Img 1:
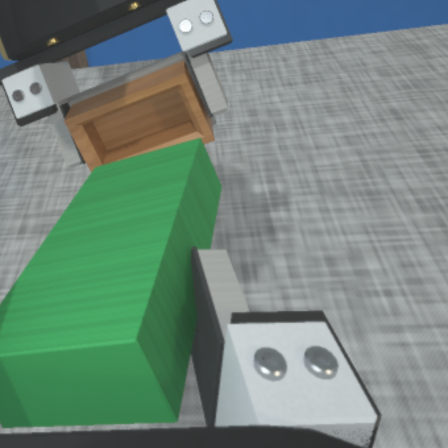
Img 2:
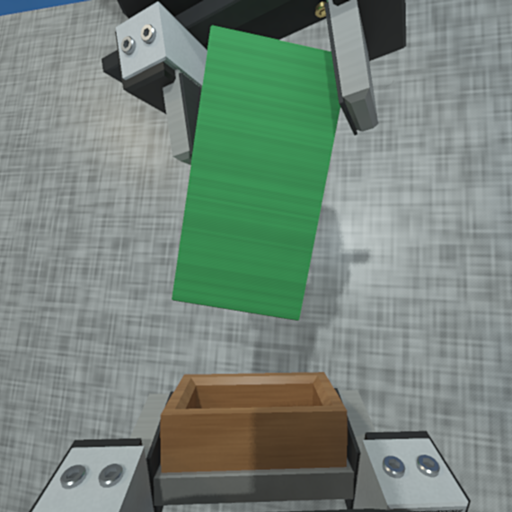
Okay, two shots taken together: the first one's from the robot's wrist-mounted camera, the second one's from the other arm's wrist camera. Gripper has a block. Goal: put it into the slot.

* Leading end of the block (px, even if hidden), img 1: (156, 175)
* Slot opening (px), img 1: (138, 130)
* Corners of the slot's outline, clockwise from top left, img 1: (81, 127), (177, 90), (197, 133), (102, 168)
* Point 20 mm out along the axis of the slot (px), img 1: (134, 156)
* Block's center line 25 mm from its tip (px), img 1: (136, 221)
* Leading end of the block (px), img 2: (237, 304)
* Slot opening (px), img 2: (254, 390)
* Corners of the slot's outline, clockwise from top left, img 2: (195, 379), (312, 377), (324, 402), (183, 405)
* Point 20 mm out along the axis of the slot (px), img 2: (254, 326)
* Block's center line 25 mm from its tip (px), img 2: (250, 228)
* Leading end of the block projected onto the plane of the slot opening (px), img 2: (237, 382)
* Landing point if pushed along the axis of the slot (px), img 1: (158, 139)
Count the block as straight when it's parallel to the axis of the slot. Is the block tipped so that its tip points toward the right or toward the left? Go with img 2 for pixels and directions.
Its tip points toward the left.
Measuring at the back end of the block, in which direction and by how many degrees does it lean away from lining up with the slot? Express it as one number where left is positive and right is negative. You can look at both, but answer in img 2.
-10°
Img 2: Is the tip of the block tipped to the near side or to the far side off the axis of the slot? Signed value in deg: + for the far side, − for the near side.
5
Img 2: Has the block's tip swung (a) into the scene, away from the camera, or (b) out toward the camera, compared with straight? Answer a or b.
a
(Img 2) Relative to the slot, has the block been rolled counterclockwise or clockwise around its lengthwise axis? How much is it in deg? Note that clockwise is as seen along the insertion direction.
0 degrees
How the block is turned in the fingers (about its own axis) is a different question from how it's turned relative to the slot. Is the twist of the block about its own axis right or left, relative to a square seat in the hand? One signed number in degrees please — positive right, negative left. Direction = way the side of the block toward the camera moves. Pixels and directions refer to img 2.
26
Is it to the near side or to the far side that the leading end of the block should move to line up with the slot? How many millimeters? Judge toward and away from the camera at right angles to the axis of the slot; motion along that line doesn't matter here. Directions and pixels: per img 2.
Near side, 6.4 mm
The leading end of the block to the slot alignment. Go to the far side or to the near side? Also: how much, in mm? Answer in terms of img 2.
Near side, 6.4 mm
